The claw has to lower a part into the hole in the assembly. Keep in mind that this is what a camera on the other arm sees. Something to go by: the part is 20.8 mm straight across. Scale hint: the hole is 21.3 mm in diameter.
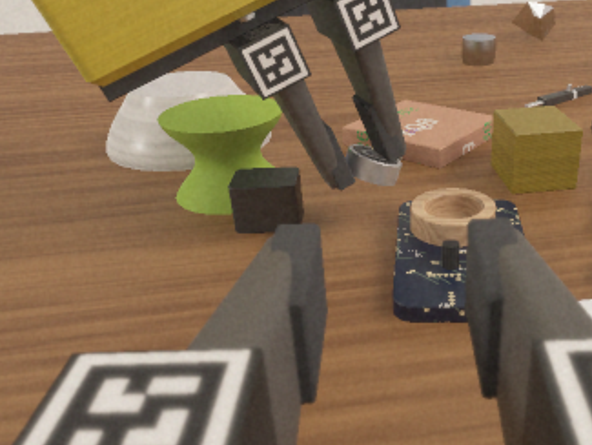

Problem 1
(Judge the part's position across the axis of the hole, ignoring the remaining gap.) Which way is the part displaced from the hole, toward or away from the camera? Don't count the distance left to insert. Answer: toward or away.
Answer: away
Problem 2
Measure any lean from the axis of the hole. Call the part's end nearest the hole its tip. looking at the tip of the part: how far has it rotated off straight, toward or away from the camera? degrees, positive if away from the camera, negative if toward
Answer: -8°
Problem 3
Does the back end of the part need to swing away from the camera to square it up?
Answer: No
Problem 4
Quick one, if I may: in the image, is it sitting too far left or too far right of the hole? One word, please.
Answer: left
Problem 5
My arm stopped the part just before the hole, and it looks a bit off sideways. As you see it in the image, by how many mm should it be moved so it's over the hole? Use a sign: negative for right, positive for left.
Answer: -31 mm
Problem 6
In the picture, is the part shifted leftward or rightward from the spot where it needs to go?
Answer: It's shifted leftward.
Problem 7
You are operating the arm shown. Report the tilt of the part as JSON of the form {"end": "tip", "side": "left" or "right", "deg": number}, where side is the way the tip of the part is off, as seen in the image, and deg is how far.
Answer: {"end": "tip", "side": "left", "deg": 20}
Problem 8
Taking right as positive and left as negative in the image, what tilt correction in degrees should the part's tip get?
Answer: 20°
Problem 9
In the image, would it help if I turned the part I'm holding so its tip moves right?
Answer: Yes
